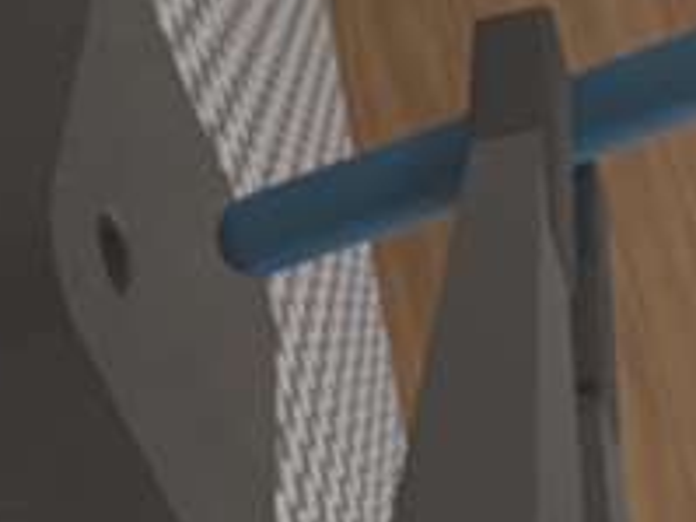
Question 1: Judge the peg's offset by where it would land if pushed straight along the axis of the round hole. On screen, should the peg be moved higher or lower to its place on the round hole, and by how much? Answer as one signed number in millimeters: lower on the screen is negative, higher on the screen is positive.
+2 mm
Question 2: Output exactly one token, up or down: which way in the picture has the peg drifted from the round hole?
down
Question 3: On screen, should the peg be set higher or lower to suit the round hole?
higher
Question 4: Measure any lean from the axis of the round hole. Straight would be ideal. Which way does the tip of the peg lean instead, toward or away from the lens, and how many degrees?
Away from the lens, 3°
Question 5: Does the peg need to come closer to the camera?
No.
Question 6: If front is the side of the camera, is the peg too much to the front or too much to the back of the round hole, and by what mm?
Too much to the front, 5 mm.
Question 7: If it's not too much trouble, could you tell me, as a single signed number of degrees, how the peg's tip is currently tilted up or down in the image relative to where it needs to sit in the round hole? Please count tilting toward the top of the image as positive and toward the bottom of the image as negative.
-5°
